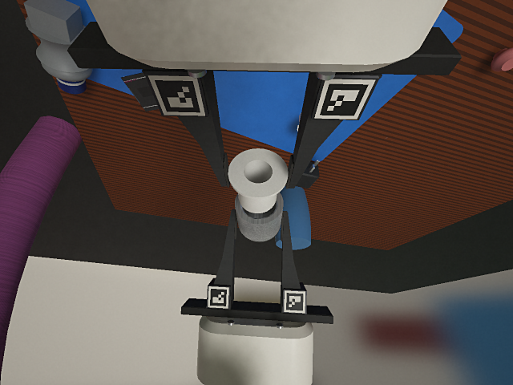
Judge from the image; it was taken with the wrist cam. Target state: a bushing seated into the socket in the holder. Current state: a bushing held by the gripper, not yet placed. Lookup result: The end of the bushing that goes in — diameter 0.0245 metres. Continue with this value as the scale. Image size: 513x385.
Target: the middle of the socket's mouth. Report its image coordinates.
(258, 202)

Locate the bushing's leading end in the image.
(257, 196)

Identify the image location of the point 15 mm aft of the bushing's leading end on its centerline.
(257, 183)

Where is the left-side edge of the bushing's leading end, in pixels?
(238, 196)

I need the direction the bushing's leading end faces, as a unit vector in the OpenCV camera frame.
[0.00, 0.52, 0.86]

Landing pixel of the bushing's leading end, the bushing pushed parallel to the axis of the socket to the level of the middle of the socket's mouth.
(257, 206)

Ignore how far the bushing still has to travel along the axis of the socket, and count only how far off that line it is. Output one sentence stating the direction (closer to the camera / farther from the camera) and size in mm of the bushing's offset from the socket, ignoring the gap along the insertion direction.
The bushing is 3.9 mm closer to the camera.

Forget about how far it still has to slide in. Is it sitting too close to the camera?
Yes

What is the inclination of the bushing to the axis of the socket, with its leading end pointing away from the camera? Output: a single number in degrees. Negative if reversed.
4

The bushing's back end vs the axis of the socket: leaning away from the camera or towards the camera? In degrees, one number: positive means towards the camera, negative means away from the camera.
4
